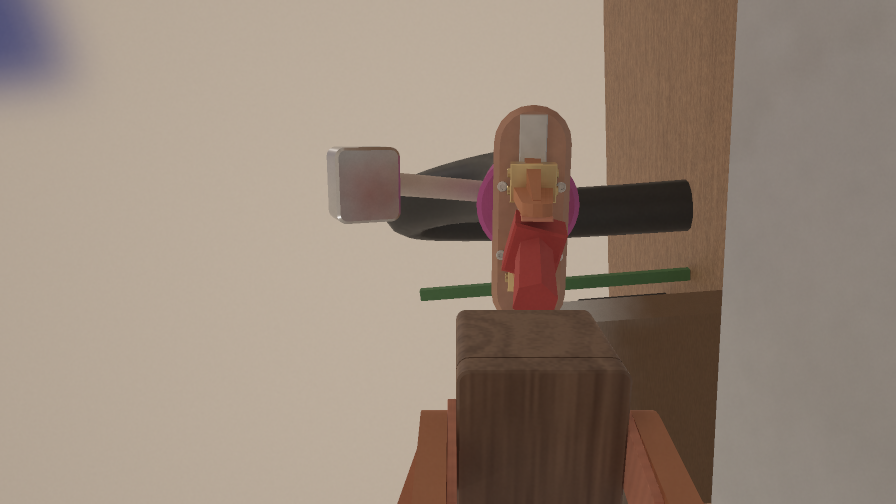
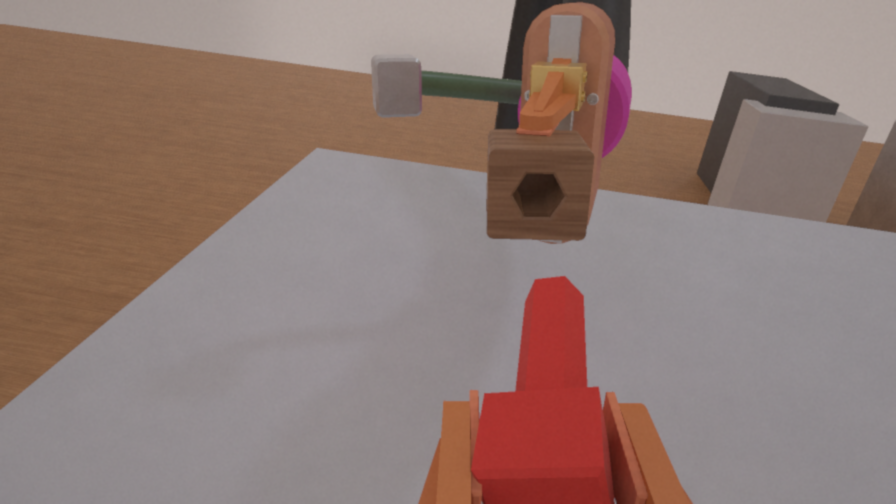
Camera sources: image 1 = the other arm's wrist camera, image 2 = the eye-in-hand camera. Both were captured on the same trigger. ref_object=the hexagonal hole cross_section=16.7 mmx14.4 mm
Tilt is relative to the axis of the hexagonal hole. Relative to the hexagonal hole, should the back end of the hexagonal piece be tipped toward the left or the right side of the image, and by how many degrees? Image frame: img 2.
Toward the right side, 9 degrees
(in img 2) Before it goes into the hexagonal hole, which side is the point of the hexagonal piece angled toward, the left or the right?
It's angled toward the right.
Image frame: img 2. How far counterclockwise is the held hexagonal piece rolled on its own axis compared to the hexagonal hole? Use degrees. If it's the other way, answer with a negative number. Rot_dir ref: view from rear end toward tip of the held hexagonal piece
14
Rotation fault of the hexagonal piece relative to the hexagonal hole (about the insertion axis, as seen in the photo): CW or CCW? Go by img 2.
CCW
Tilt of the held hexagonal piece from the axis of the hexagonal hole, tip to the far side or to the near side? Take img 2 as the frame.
near side
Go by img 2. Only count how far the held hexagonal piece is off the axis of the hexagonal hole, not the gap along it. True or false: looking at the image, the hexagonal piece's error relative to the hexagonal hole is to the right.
False
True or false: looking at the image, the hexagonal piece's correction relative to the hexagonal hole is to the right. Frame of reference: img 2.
True
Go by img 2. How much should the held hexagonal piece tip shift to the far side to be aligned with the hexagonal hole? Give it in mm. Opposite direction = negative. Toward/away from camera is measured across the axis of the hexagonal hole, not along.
-9.3
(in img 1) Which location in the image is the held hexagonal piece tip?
(535, 303)
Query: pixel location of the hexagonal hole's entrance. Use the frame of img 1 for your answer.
(522, 377)
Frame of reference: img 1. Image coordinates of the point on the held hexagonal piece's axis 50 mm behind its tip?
(533, 245)
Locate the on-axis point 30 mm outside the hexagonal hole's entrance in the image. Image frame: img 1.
(509, 326)
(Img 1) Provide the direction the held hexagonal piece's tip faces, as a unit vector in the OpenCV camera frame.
[-0.12, 0.36, -0.92]
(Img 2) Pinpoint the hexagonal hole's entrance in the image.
(538, 196)
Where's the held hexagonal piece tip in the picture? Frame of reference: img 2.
(553, 298)
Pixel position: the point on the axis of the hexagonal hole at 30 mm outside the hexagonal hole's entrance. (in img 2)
(548, 232)
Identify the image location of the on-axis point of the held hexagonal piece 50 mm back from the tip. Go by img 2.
(547, 468)
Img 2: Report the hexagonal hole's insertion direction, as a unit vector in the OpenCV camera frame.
[0.05, -0.41, 0.91]
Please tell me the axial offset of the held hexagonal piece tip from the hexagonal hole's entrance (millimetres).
49.3 mm
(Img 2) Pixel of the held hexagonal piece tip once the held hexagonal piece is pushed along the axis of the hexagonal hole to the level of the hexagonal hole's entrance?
(536, 224)
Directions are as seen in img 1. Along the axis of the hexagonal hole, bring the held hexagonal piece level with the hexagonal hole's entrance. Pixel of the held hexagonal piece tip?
(565, 377)
